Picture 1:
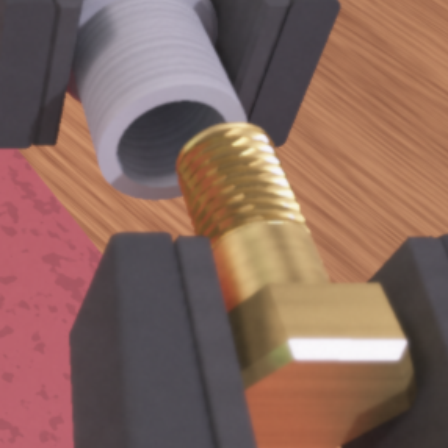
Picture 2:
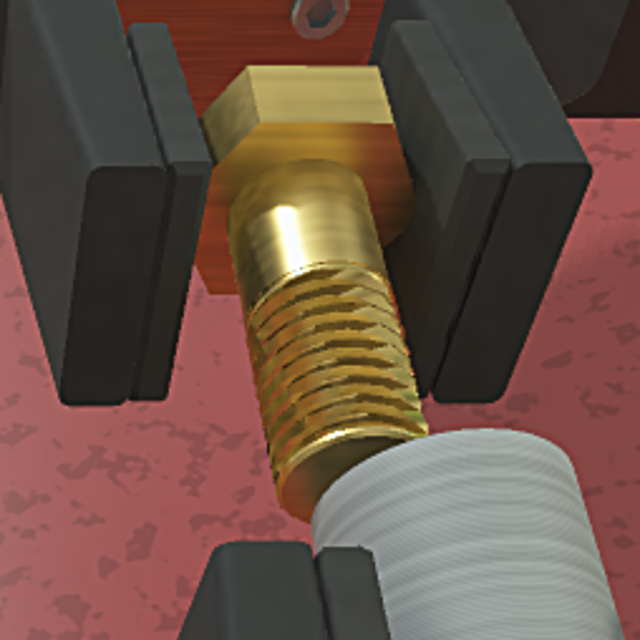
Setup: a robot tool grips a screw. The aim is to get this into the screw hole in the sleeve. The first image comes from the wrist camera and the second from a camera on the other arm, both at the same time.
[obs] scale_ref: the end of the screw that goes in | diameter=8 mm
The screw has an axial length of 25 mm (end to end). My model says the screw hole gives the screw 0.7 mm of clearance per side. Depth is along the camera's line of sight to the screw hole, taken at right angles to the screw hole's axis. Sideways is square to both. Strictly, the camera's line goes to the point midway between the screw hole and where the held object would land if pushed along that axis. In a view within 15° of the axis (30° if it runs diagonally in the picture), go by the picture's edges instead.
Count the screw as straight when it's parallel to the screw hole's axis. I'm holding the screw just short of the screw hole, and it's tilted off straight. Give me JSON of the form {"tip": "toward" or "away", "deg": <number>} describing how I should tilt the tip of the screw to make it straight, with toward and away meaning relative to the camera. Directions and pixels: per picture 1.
{"tip": "away", "deg": 2}
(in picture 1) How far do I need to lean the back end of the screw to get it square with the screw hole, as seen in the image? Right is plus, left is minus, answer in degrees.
2°
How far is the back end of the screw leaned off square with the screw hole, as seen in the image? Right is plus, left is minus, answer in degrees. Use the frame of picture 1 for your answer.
-2°
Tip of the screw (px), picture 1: (222,156)
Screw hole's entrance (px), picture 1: (171,145)
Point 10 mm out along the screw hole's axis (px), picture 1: (201,224)
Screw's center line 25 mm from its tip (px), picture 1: (313,402)
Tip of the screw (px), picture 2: (355,483)
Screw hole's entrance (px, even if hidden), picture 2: (439,507)
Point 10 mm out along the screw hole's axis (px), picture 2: (402,353)
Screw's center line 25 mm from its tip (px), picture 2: (282,154)
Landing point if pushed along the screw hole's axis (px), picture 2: (360,507)
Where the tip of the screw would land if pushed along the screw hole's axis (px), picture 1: (217,145)
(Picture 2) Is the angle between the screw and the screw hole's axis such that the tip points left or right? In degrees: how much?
Right, 1°
